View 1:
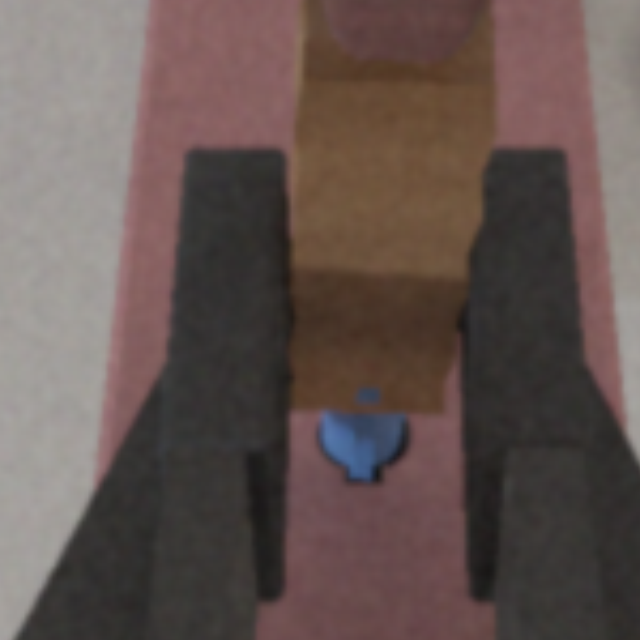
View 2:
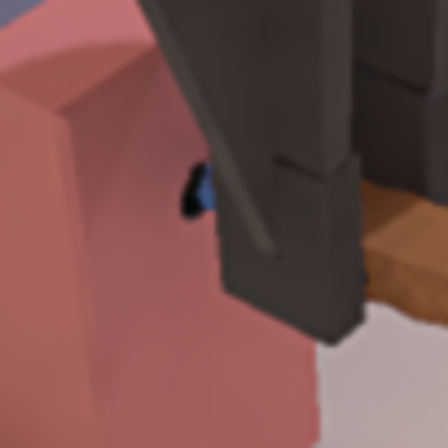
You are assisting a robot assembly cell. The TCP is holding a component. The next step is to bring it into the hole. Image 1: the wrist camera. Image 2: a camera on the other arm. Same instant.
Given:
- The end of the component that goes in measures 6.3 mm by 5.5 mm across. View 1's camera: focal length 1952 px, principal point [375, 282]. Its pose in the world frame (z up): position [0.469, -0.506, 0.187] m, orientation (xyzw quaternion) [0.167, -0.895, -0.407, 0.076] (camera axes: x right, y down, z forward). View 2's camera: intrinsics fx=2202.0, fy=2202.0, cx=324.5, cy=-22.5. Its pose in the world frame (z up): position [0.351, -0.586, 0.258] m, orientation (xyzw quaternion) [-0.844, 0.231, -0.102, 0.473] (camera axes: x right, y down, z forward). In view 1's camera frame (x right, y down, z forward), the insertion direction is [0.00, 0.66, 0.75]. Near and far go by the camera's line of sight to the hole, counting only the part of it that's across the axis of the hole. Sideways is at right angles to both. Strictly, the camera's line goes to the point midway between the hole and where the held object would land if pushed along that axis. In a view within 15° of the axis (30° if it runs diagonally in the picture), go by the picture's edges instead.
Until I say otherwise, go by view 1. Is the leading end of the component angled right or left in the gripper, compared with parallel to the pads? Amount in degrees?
3° left

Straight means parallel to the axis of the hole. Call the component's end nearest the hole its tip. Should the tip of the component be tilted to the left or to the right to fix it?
The tip should be tilted to the right.

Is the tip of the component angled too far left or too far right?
Too far left

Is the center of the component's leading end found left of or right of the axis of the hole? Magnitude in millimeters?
0.3 mm left

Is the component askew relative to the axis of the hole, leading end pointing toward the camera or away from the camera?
Away

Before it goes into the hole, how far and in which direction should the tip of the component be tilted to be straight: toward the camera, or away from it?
10° toward the camera

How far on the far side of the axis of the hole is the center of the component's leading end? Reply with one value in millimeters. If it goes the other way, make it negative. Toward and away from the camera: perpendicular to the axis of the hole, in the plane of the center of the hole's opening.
-1.9
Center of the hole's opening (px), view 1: [364, 434]
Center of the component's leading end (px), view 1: [360, 433]
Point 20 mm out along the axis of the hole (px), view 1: [363, 244]
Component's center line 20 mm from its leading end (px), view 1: [374, 285]
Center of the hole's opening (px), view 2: [199, 193]
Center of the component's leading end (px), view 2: [217, 187]
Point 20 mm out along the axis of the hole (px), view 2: [335, 260]
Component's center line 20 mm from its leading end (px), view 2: [345, 232]
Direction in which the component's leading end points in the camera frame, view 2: [-0.72, -0.18, 0.68]
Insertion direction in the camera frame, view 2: [-0.77, -0.31, 0.56]
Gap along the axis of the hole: 2.7 mm
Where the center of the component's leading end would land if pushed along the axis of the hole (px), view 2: [199, 179]
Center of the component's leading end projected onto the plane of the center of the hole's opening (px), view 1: [360, 456]
